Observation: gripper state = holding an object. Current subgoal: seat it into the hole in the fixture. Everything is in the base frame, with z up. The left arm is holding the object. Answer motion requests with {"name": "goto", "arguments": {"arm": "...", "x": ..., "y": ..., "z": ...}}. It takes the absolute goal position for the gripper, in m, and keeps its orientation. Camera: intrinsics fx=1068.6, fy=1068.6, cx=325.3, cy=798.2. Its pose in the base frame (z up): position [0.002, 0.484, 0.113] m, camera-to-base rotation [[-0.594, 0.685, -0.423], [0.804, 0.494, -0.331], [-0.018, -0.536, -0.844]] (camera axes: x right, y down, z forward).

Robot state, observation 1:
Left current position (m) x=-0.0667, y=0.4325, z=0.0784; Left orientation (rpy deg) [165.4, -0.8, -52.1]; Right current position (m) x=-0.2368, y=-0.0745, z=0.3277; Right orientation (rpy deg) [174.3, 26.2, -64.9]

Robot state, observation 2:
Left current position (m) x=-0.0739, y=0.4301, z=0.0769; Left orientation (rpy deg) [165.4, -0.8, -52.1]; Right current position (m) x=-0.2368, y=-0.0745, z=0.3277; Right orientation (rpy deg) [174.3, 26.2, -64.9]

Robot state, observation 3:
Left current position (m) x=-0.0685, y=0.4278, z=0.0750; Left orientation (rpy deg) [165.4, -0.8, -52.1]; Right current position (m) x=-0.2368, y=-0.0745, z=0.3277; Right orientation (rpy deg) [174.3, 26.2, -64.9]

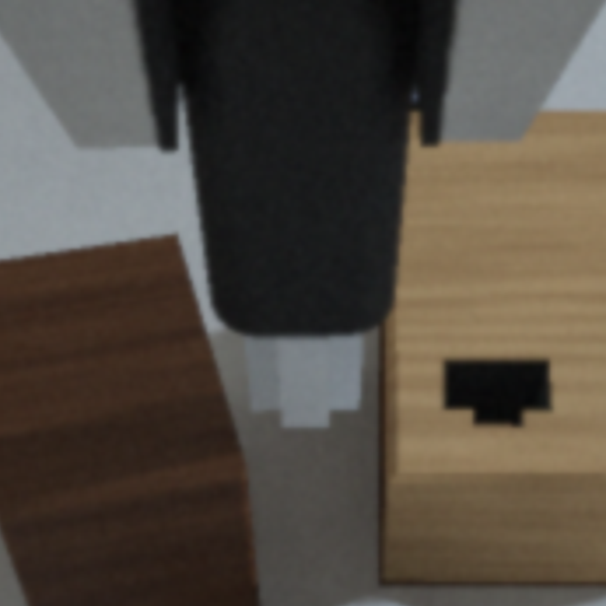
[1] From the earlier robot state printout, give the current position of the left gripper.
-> x=-0.0685, y=0.4278, z=0.0750
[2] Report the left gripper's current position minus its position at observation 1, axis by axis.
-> x=-0.0018, y=-0.0047, z=-0.0034
